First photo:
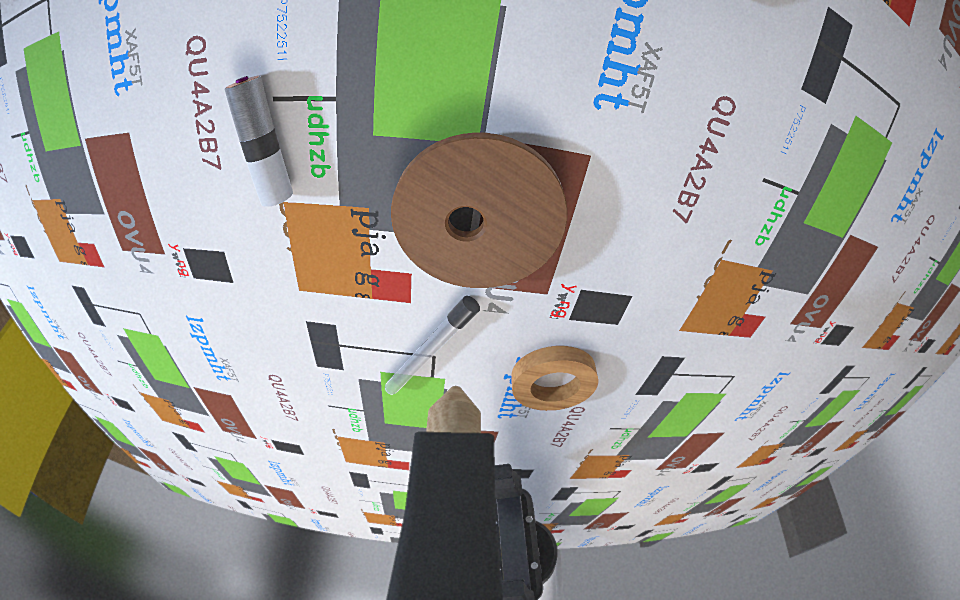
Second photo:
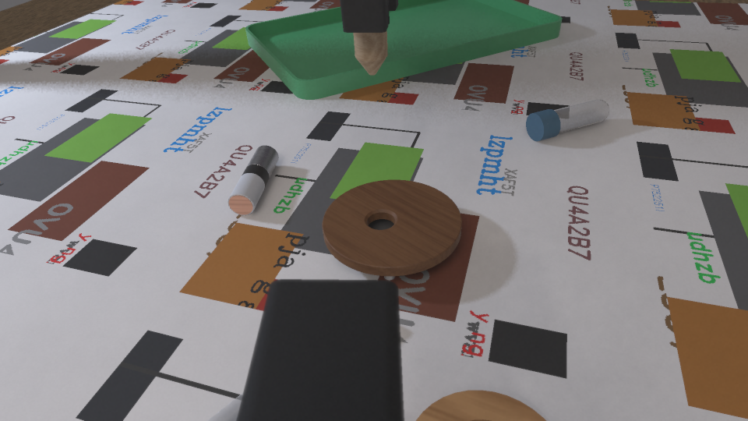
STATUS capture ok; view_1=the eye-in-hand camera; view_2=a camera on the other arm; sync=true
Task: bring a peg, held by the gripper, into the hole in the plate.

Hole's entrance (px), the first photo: (465, 224)
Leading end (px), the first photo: (456, 388)
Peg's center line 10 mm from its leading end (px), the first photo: (454, 424)
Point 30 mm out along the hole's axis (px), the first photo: (462, 274)
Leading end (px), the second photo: (372, 74)
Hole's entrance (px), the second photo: (380, 219)
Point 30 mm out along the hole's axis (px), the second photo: (378, 165)
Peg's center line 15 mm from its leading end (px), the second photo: (370, 34)
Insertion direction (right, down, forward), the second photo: [0.05, 0.79, 0.61]
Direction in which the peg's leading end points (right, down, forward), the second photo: [0.05, 0.79, 0.61]
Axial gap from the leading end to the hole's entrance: 72.4 mm
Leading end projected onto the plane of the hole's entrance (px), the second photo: (380, 220)
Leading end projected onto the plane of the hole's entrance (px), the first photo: (465, 226)
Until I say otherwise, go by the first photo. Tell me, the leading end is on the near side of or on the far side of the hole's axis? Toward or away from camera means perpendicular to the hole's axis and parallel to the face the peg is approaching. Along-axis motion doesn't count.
Far side
